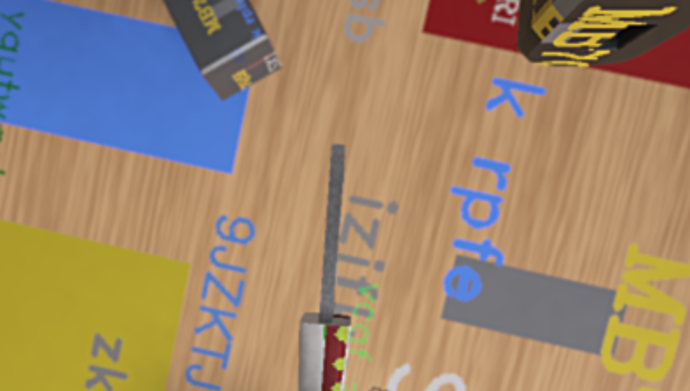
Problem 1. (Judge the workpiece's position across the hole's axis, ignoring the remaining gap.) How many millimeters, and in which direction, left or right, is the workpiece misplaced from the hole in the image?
27 mm, left
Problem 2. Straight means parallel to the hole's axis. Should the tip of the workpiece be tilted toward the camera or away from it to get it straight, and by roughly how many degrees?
Toward the camera, 4°
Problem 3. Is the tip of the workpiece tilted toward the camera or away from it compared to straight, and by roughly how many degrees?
Away from the camera, 4°
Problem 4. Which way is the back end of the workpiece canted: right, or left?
It's canted left.
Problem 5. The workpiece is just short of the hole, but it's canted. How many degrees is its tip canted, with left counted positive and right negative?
-3°
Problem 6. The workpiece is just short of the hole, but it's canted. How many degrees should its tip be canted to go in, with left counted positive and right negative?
+3°
